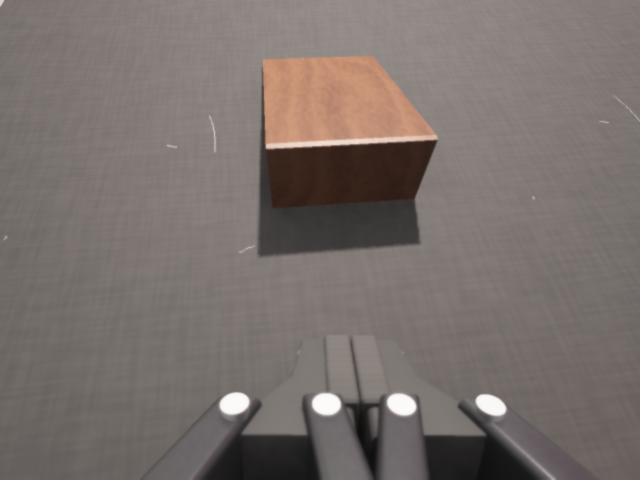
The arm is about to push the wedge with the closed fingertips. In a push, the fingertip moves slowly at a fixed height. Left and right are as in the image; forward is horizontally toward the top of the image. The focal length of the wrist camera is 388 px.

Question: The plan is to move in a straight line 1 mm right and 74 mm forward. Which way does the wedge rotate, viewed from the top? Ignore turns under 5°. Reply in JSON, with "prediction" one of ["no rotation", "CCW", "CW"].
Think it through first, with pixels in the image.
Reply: The push goes from (347, 377) to (340, 149).
In the image, it goes mostly up.
The center of mass is at (335, 123). Projected to the push's height, it's at (337, 103).
The push's line passes through the center of mass.
Pushing up, through the center of mass, slides it with almost no turn.
Answer: {"prediction": "no rotation"}

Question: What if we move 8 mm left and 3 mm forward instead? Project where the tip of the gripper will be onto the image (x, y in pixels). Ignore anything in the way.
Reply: (311, 362)

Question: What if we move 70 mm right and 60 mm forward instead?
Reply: (556, 185)

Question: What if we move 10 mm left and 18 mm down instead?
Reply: (302, 392)

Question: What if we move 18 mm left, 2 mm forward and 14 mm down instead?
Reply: (272, 383)
